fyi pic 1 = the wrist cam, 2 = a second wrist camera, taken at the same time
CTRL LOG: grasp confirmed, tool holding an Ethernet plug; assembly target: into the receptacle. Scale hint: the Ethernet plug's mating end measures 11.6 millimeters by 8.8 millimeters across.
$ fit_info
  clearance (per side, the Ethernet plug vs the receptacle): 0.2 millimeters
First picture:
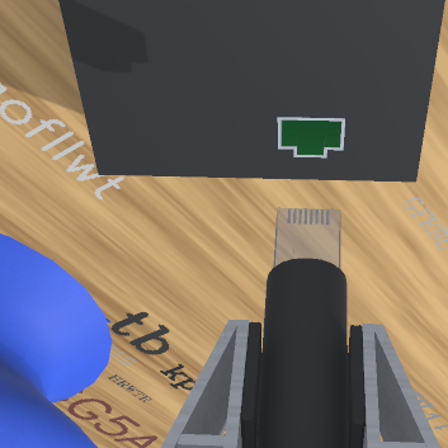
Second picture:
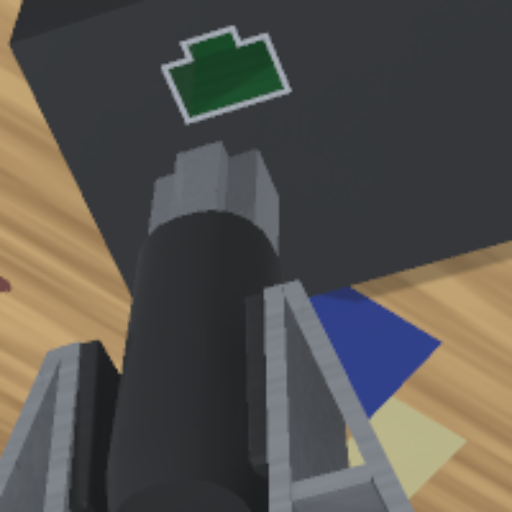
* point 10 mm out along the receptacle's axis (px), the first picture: (310, 168)
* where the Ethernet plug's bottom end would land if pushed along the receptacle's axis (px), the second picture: (226, 79)
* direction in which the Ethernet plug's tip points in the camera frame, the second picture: [0.05, -0.47, 0.88]
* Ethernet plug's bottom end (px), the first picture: (308, 219)
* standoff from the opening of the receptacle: 23.8 mm
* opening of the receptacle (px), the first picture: (311, 133)
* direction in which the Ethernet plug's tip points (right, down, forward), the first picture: [0.05, -0.78, 0.63]
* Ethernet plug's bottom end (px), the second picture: (217, 187)
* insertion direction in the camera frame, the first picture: [0.05, -0.78, 0.63]
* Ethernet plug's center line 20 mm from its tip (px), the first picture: (306, 305)
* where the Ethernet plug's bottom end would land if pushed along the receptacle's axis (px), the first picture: (310, 133)
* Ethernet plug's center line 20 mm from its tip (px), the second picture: (208, 299)
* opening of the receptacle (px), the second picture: (226, 78)
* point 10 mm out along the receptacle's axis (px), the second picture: (222, 121)
